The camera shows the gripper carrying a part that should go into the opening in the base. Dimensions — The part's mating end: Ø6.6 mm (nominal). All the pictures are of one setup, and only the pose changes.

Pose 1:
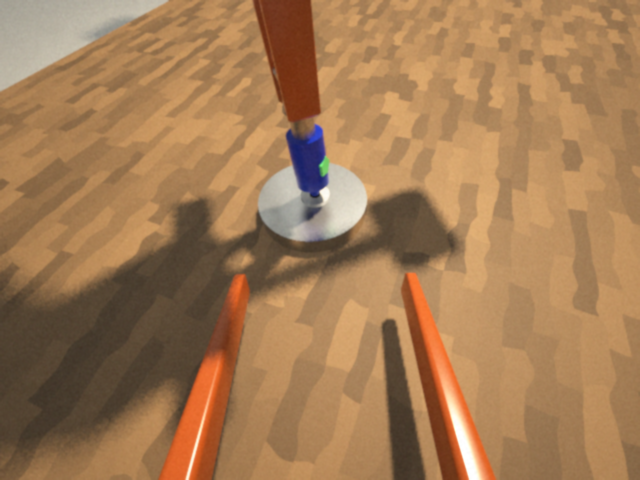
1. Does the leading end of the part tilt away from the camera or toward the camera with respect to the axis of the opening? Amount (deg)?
Toward, 3 degrees
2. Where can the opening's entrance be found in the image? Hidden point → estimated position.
(314, 193)
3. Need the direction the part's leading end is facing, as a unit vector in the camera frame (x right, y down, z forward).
[0.10, 0.63, 0.77]
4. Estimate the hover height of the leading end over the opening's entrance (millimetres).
3 mm

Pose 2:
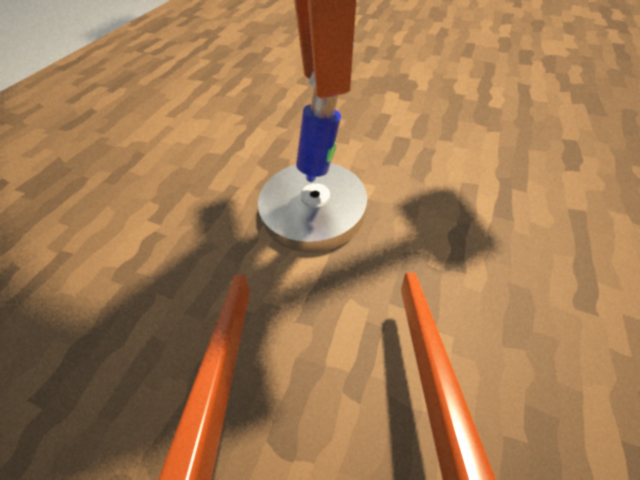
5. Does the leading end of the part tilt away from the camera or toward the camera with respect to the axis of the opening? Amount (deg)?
Toward, 6 degrees
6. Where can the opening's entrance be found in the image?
(314, 193)
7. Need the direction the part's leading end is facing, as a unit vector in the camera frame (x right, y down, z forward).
[-0.18, 0.68, 0.71]
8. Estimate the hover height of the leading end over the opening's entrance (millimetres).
12 mm

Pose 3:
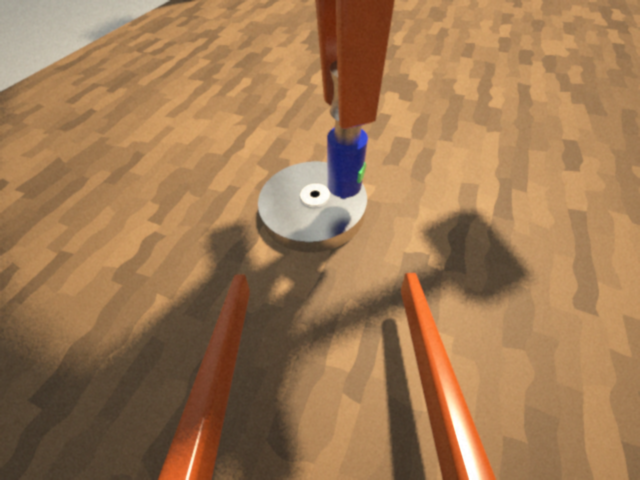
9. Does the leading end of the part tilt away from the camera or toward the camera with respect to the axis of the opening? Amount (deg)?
Away, 2 degrees
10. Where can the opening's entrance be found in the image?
(314, 193)
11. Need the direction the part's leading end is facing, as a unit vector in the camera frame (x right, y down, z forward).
[0.00, 0.57, 0.82]
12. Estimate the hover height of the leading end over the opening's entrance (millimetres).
8 mm

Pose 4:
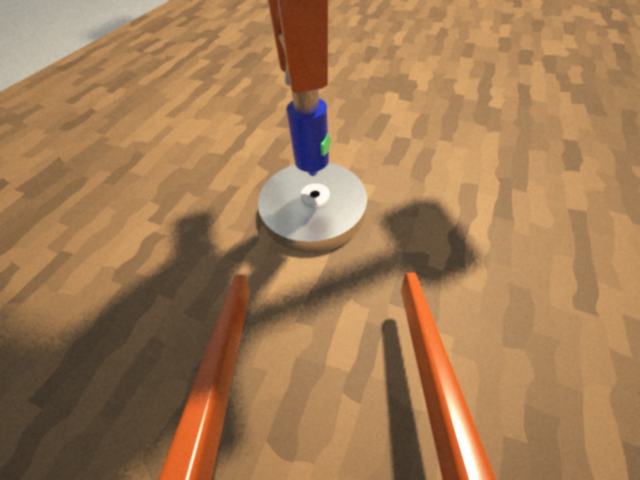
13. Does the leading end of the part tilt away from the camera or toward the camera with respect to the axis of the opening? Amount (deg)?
0 degrees
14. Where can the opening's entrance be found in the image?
(314, 193)
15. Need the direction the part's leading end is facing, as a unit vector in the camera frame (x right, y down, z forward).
[0.03, 0.59, 0.80]
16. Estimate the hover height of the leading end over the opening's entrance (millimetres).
17 mm

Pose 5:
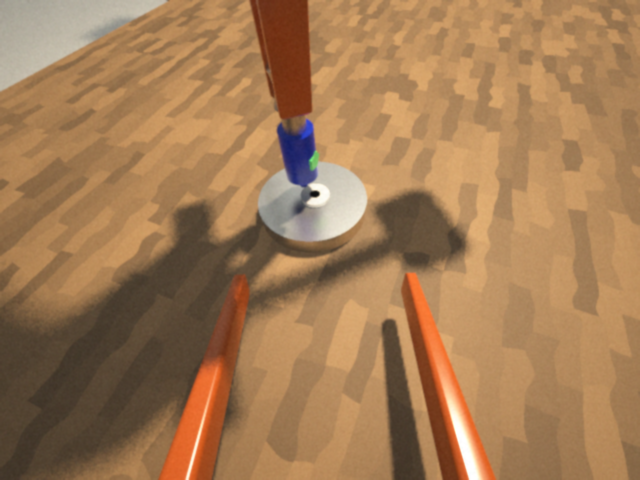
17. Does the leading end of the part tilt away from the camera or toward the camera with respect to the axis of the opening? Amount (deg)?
Away, 2 degrees
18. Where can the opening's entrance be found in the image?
(314, 193)
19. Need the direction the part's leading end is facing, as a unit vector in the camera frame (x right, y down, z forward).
[0.05, 0.57, 0.82]
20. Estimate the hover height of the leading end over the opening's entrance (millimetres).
3 mm

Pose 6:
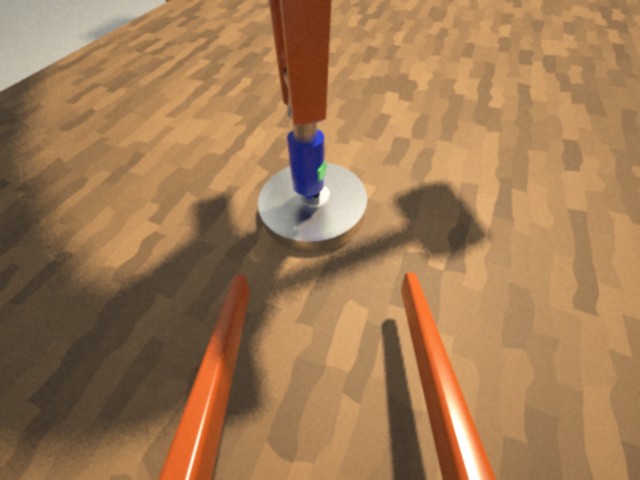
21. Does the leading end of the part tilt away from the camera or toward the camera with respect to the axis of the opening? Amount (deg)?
Toward, 3 degrees
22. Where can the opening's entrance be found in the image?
(314, 193)
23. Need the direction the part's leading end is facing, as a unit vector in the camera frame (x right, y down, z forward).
[-0.01, 0.64, 0.77]
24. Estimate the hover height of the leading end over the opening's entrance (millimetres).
1 mm

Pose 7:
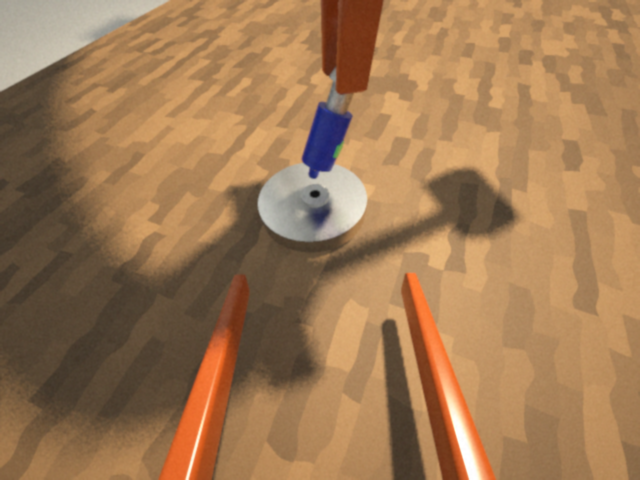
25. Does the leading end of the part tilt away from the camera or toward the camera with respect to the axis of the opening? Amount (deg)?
Toward, 13 degrees
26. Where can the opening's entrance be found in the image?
(314, 193)
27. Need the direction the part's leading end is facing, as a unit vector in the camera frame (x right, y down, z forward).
[-0.33, 0.74, 0.59]
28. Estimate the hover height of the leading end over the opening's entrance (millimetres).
10 mm

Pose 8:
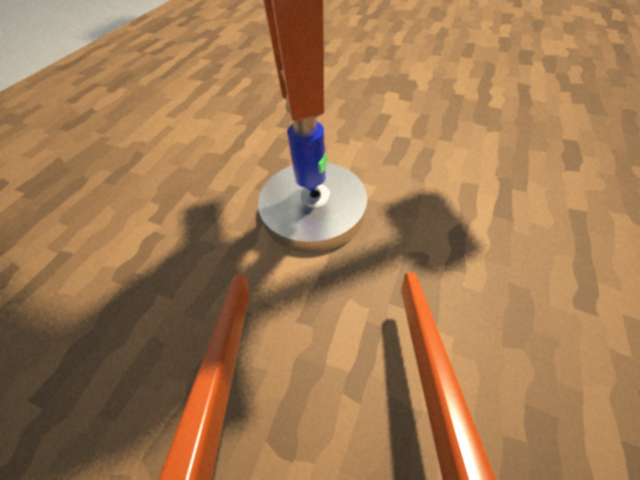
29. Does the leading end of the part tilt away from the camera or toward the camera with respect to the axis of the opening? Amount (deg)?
0 degrees
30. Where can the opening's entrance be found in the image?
(314, 193)
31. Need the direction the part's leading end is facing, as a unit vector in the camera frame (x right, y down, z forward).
[0.03, 0.60, 0.80]
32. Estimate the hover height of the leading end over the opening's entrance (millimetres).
2 mm
